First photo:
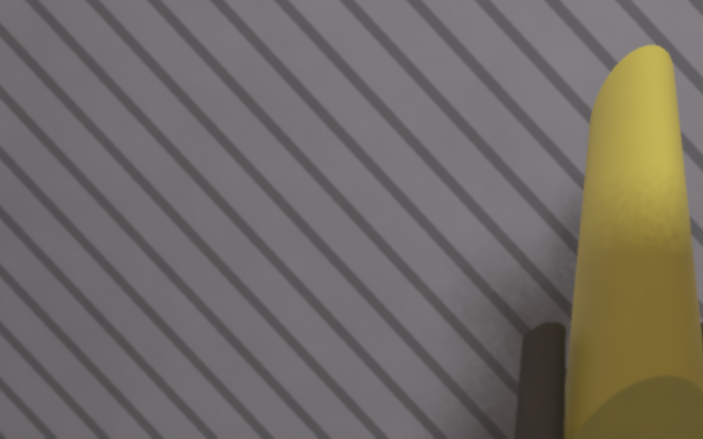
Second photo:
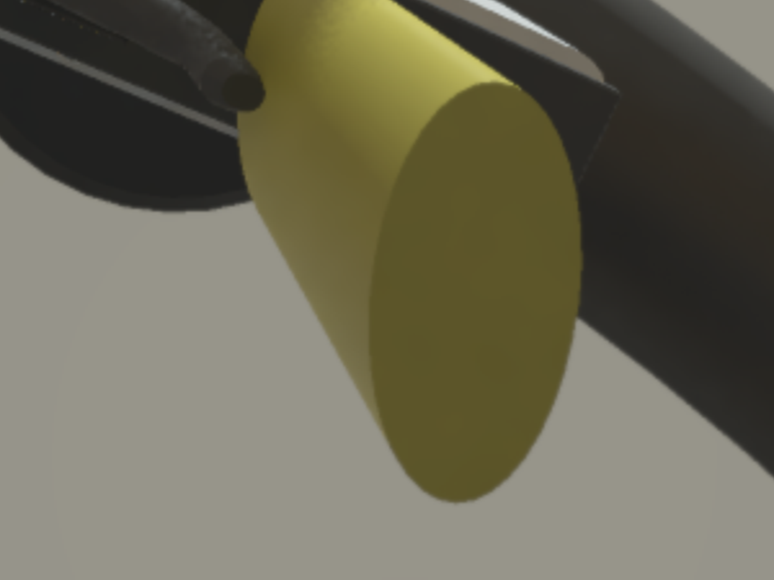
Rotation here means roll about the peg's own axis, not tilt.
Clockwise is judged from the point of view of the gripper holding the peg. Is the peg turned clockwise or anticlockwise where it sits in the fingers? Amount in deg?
21° clockwise
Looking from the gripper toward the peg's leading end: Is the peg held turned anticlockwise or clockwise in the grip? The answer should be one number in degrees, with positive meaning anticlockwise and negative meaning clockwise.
-21
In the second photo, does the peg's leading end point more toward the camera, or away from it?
toward
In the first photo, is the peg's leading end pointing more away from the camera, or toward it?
away
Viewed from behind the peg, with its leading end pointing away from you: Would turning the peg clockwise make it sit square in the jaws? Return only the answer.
no
